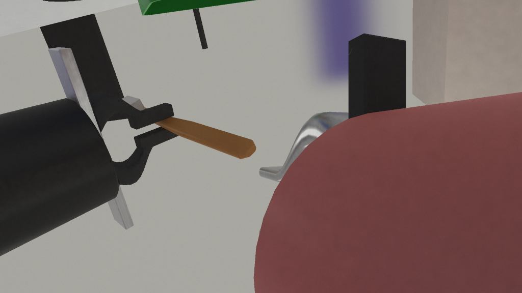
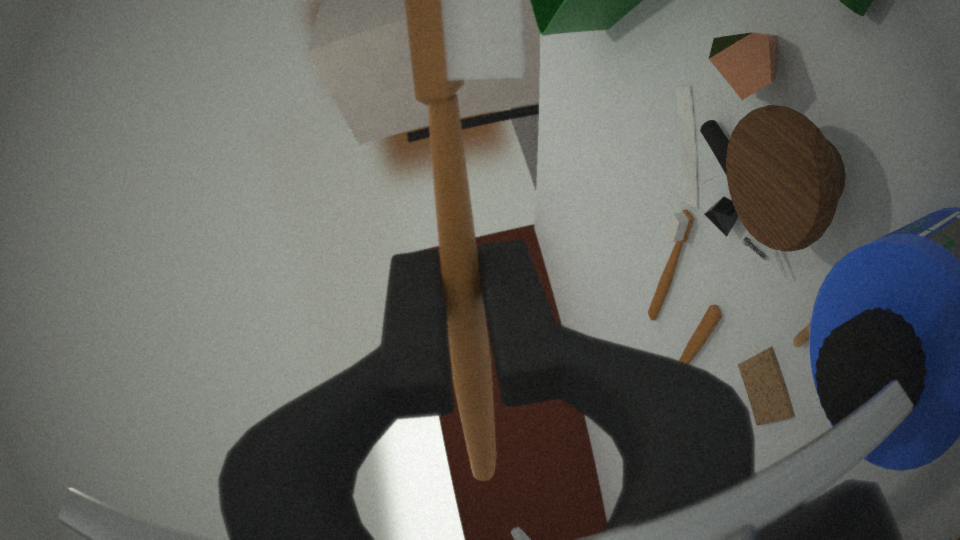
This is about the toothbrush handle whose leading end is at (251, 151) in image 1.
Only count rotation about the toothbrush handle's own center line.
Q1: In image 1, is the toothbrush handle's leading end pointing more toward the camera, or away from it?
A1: toward

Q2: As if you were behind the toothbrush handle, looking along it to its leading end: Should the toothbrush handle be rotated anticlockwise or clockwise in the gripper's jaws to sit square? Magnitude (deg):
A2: 15° anticlockwise
